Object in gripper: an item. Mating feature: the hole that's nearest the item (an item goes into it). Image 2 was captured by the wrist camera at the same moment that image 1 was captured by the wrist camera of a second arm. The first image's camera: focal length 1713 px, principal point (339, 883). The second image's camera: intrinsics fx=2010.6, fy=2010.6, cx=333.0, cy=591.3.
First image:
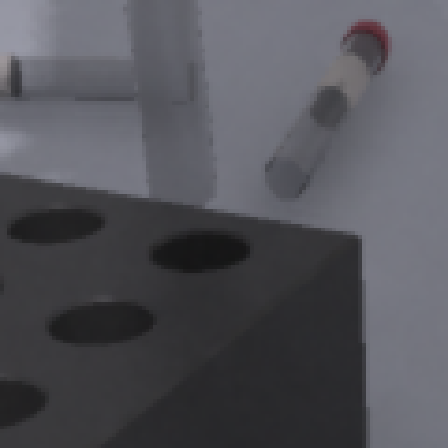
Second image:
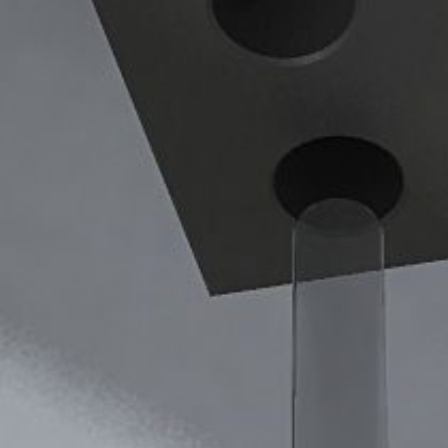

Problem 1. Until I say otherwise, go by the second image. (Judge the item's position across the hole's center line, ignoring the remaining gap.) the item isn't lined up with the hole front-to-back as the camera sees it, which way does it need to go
back, away from the camera
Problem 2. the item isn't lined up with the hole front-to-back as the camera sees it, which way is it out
forward, toward the camera
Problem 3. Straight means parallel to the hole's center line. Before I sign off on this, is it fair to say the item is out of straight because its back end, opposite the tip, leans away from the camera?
No
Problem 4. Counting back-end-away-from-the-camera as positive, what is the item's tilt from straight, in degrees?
-2 degrees
